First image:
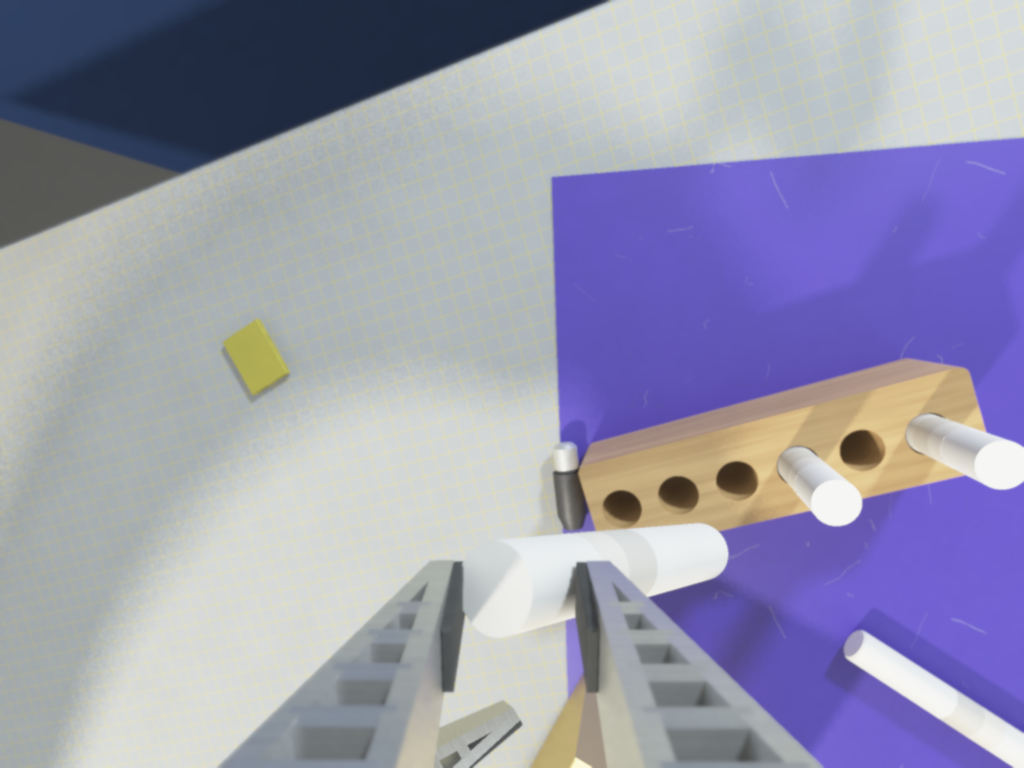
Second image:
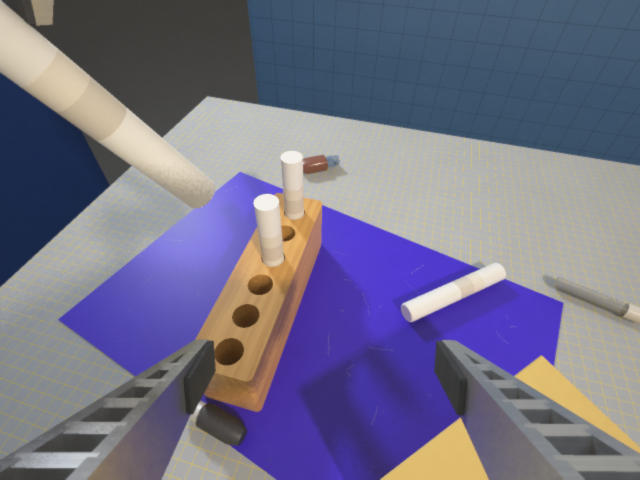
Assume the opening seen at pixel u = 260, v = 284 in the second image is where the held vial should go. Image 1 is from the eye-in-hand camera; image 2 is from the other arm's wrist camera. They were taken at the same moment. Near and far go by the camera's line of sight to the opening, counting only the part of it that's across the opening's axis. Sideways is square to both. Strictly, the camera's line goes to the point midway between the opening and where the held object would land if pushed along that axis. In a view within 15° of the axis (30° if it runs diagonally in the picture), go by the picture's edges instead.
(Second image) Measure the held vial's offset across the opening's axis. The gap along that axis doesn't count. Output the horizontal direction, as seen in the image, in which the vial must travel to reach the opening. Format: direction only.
right
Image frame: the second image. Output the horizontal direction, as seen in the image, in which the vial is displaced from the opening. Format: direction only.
left
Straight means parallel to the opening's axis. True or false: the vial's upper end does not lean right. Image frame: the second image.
true
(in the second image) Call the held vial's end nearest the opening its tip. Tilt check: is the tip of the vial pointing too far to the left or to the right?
right
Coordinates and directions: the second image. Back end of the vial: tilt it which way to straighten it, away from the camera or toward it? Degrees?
Away from the camera, 6°
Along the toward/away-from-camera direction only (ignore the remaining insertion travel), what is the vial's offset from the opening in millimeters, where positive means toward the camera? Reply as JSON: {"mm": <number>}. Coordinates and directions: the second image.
{"mm": 11.8}
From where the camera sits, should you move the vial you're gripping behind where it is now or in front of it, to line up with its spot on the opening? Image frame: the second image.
Behind
